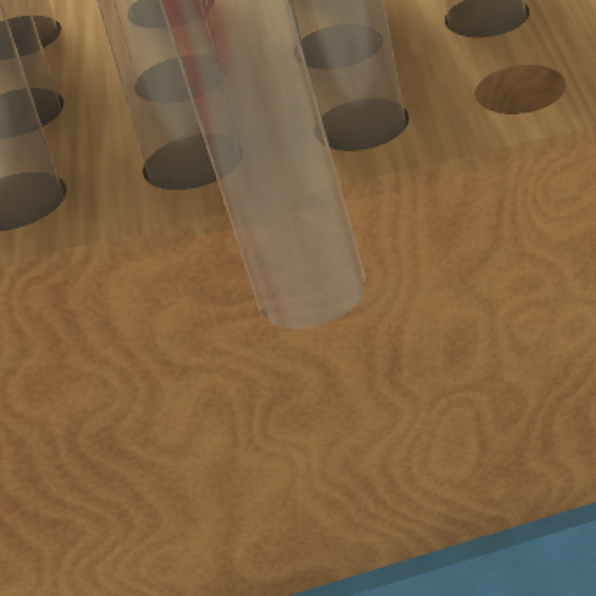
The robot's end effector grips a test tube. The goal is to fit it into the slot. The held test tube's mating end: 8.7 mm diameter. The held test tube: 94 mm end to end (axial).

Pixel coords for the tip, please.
(315, 299)
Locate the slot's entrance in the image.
(520, 88)
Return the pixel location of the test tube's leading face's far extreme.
(313, 274)
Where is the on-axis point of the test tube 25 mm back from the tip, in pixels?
(234, 32)
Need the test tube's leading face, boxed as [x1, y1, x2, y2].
[266, 272, 363, 328]
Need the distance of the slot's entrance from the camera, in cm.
18.0 cm
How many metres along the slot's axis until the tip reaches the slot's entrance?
0.0064 m
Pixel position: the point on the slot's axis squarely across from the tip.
(513, 37)
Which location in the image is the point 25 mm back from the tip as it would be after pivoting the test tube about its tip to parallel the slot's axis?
(254, 42)
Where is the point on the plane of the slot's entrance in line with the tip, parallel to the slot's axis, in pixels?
(328, 357)
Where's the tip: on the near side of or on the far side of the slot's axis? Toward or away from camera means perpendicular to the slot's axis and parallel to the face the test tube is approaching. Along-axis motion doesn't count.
near side
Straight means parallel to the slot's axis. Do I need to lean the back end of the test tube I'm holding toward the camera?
Yes.
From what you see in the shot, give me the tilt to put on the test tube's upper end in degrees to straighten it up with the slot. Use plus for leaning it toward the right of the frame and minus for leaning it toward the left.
3.3°
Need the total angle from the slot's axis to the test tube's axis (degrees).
6.0°
